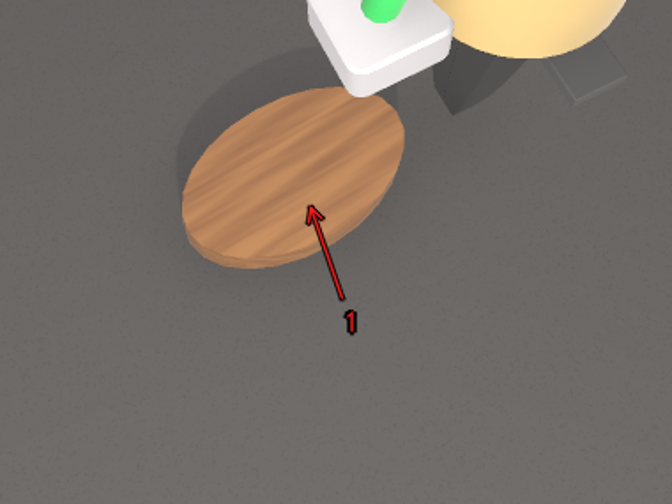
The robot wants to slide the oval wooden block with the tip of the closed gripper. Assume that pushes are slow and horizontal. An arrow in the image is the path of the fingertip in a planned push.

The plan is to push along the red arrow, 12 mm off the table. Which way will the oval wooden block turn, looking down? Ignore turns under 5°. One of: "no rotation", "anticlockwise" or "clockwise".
no rotation
